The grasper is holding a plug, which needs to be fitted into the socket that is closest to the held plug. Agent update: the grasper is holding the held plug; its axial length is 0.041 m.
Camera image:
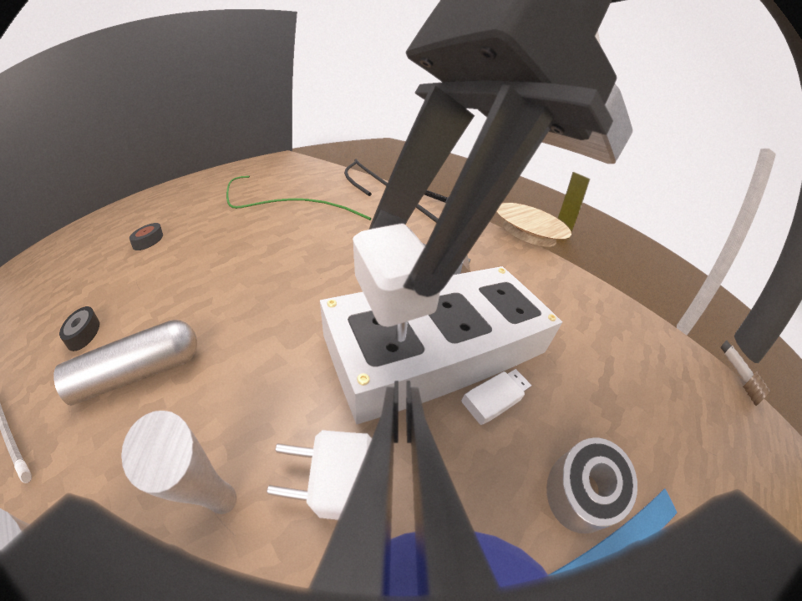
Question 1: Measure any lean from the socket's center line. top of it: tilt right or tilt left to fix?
right
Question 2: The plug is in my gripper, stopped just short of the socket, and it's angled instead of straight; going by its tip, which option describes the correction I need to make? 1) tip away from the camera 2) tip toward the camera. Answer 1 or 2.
2
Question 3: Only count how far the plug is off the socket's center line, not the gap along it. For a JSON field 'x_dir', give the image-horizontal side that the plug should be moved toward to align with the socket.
left
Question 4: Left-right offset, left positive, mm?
-2.9 mm
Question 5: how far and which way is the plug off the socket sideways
2.9 mm right
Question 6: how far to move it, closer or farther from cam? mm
farther, 5.1 mm
